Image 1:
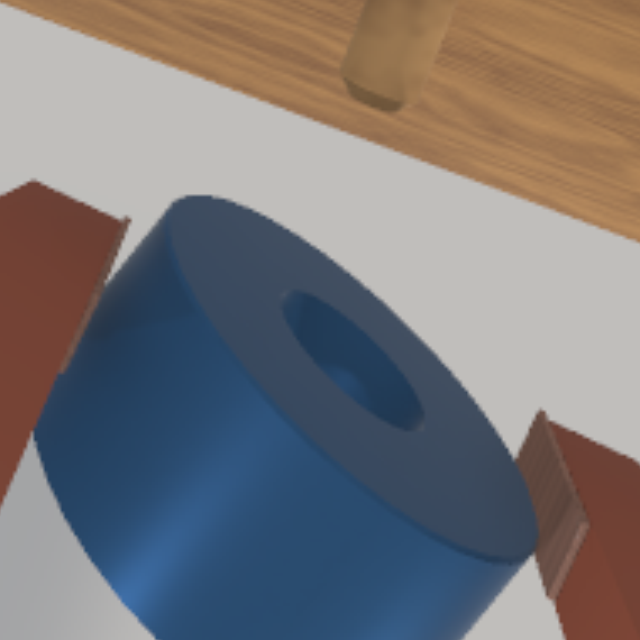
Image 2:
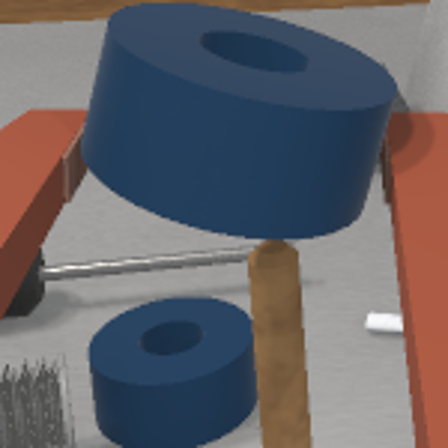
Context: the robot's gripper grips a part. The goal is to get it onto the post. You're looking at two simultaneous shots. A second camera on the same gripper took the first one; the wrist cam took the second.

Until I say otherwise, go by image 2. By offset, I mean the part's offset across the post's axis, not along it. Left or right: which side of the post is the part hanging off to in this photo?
left
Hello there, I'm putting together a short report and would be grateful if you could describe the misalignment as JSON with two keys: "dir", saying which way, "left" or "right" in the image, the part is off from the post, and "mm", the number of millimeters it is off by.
{"dir": "left", "mm": 5}
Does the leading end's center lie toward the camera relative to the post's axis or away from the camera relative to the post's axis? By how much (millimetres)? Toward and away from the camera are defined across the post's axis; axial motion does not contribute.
toward, 11 mm
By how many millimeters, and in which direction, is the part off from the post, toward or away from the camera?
11 mm toward the camera
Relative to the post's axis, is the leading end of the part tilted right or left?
left
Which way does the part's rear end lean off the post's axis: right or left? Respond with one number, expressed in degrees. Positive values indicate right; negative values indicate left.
17.7
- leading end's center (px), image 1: (352, 357)
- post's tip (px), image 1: (372, 102)
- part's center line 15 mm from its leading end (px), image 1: (223, 516)
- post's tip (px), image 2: (272, 246)
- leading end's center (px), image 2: (225, 170)
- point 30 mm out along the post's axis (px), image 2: (255, 28)
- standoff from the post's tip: 16 mm
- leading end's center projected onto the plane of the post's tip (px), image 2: (235, 289)
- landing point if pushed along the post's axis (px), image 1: (430, 158)
